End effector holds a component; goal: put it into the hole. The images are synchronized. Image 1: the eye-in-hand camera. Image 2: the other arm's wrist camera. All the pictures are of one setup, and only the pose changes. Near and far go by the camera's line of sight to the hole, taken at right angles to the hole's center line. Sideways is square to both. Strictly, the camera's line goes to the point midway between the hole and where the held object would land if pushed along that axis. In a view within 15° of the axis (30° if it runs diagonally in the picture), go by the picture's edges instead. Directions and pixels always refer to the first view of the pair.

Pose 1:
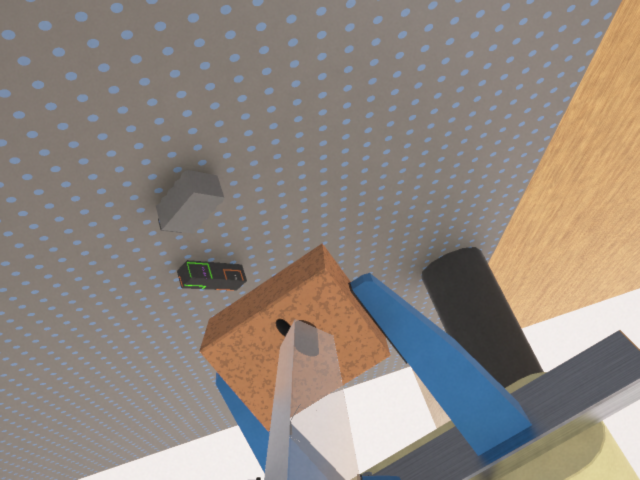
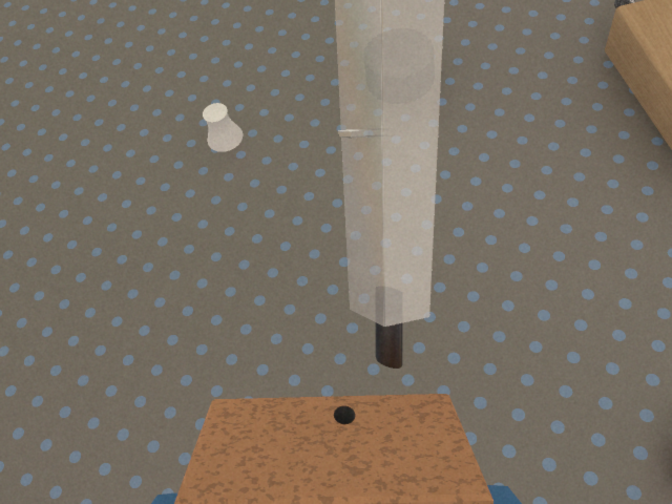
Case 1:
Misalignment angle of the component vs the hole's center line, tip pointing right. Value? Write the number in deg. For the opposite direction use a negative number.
0.0

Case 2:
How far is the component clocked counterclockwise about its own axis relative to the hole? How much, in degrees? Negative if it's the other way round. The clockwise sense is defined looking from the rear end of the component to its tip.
28.6

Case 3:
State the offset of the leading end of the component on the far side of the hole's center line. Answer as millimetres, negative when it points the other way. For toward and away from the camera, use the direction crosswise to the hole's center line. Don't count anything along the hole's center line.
-4.0
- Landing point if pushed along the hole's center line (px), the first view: (305, 312)
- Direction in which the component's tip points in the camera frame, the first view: [-0.02, -0.32, 0.95]

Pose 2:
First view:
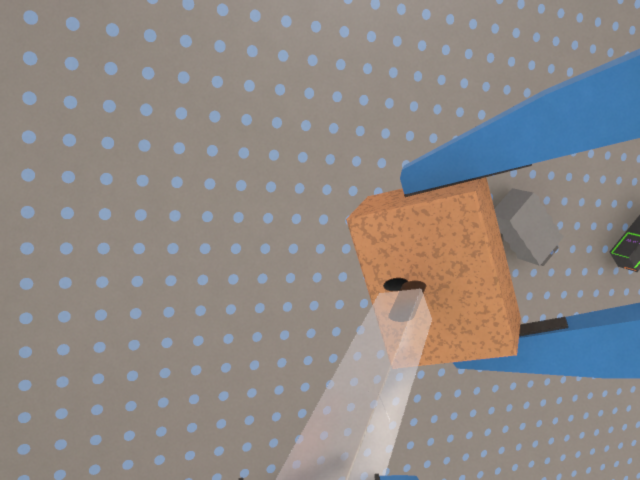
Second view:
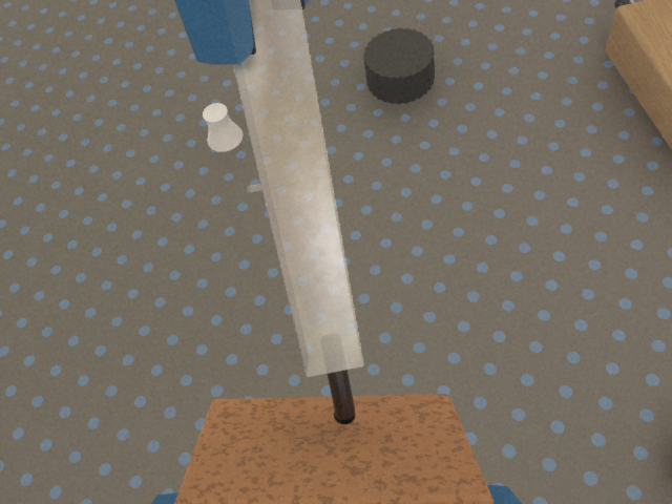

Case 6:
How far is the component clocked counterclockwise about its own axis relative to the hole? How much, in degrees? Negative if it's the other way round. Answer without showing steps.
-0.1

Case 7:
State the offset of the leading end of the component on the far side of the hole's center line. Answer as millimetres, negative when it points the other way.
-2.8
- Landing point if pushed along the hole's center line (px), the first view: (416, 281)
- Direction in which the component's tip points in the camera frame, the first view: [0.36, -0.51, 0.78]

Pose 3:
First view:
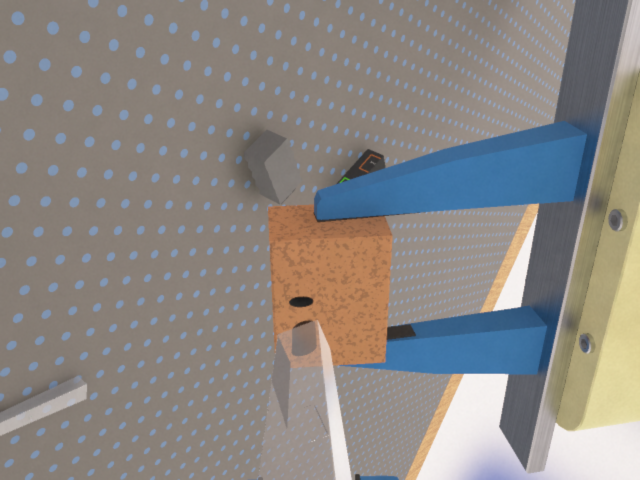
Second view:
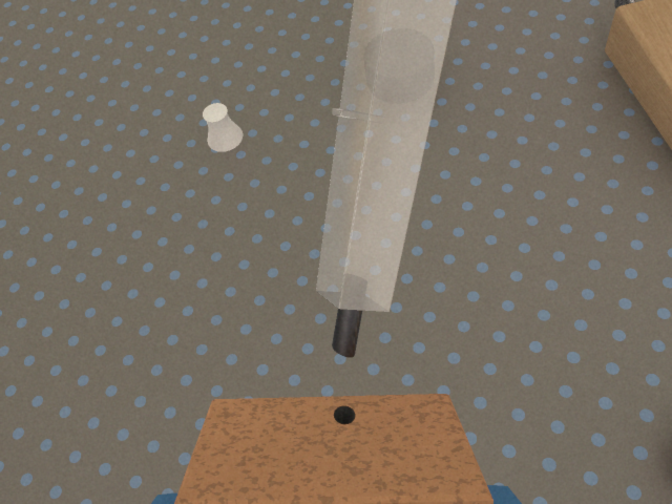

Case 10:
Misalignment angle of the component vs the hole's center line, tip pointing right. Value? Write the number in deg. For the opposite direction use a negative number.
2.3

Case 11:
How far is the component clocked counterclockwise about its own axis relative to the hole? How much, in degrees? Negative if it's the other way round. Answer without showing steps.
20.6

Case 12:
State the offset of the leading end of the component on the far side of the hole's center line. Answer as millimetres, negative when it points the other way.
0.0
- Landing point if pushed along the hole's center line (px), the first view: (301, 301)
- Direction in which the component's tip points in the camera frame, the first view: [-0.02, -0.32, 0.95]

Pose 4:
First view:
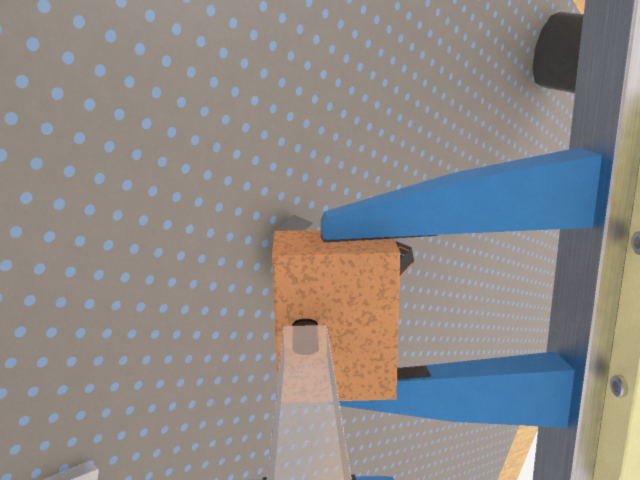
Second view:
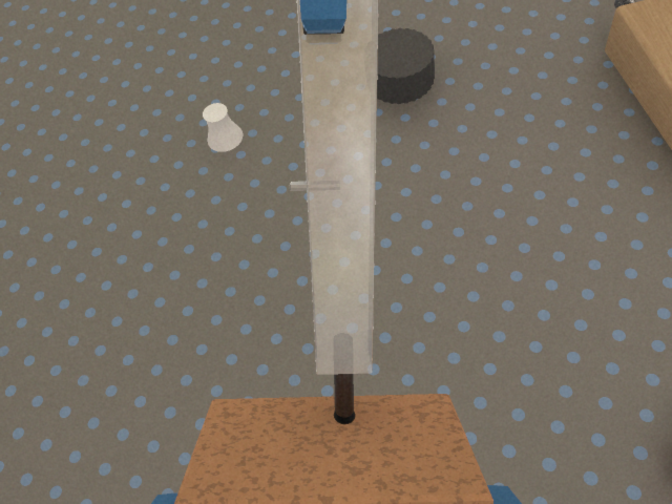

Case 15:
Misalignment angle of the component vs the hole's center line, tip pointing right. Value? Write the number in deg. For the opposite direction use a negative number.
0.0

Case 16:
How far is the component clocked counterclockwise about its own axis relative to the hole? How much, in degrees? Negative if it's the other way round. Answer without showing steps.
0.0

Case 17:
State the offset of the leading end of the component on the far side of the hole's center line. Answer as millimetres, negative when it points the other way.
0.0
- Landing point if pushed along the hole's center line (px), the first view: (305, 324)
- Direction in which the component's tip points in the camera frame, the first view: [-0.02, -0.32, 0.95]
